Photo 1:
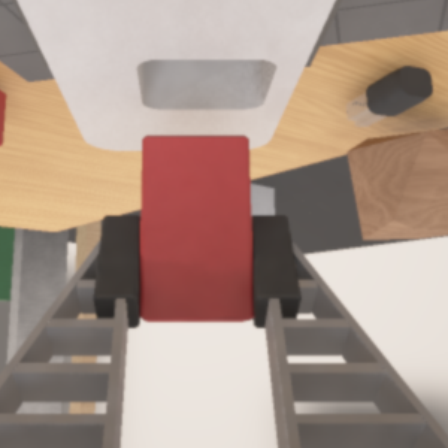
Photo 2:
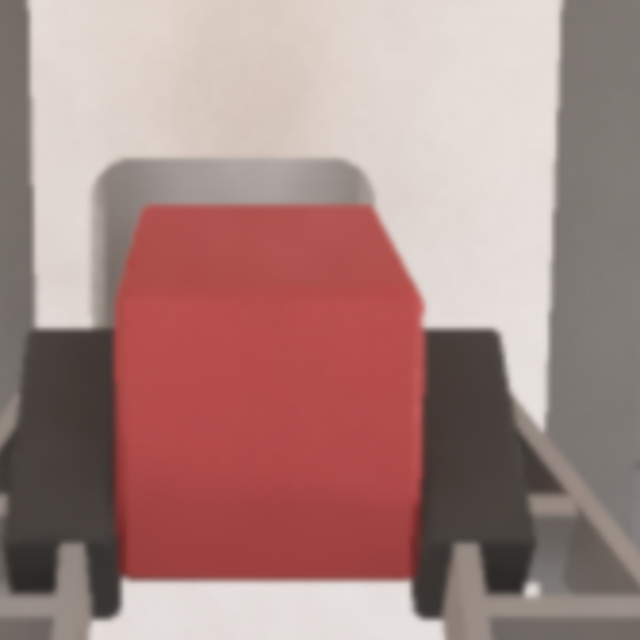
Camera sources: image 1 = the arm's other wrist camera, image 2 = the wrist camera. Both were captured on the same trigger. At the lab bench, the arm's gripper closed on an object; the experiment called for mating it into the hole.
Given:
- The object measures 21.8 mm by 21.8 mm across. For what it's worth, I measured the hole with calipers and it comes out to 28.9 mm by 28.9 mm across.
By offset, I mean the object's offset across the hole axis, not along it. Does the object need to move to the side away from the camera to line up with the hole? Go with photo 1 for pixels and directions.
No
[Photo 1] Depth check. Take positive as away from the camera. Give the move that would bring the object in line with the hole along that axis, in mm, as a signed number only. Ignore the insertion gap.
-1.3
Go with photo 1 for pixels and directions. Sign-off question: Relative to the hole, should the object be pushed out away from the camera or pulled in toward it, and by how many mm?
In toward the camera, 1.3 mm
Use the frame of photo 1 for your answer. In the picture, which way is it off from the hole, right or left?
left
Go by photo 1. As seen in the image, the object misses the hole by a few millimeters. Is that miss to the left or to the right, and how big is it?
To the left, 2.4 mm
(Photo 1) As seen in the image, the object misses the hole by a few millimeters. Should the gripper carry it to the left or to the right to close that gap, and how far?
To the right, 2.4 mm
